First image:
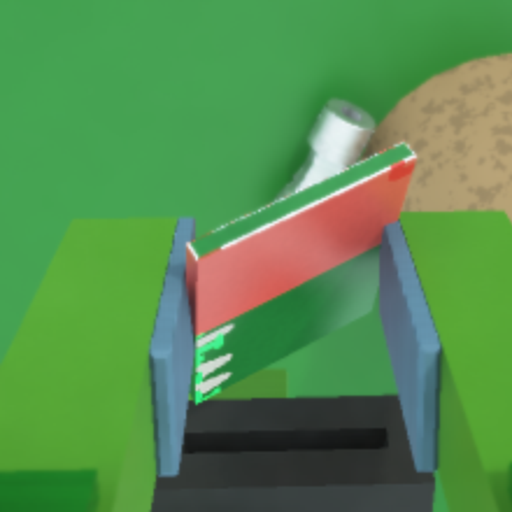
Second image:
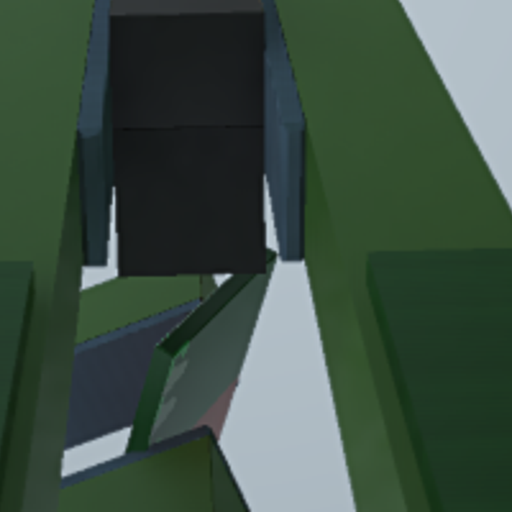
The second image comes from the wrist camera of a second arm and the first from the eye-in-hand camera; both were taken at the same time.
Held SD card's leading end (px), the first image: [281, 349]
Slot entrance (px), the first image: [285, 440]
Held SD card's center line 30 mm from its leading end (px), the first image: [304, 209]
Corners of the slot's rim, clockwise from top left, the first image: [184, 432], [386, 427], [388, 448], [182, 453]
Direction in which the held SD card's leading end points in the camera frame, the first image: [-0.05, 0.58, 0.81]
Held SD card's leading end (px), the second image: [222, 294]
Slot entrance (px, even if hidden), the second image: [187, 183]
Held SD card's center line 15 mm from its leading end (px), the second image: [187, 408]
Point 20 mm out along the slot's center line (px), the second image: [190, 357]
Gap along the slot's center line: 12.7 mm
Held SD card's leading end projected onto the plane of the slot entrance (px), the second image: [220, 182]
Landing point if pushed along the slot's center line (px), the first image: [284, 417]
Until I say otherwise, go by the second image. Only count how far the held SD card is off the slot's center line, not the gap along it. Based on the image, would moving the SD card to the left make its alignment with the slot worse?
No
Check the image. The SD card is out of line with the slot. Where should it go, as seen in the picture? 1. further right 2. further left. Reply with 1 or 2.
2
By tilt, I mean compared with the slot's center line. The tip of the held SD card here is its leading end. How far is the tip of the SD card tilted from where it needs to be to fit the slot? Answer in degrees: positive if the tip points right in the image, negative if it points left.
+15°
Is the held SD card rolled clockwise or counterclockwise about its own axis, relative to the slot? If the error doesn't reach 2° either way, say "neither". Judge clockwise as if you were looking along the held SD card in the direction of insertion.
Counterclockwise
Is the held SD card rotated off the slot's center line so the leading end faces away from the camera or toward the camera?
Toward
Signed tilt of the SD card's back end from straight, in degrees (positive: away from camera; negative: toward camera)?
+5°
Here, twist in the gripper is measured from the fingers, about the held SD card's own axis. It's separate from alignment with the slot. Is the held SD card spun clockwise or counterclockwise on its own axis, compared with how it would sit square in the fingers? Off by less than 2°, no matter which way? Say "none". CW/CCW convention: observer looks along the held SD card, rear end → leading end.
Counterclockwise
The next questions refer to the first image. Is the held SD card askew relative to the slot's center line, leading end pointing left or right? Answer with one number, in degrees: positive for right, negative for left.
-5
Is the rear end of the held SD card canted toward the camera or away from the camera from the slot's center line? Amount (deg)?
Toward, 15°
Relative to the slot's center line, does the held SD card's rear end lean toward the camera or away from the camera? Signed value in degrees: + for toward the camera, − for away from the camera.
15
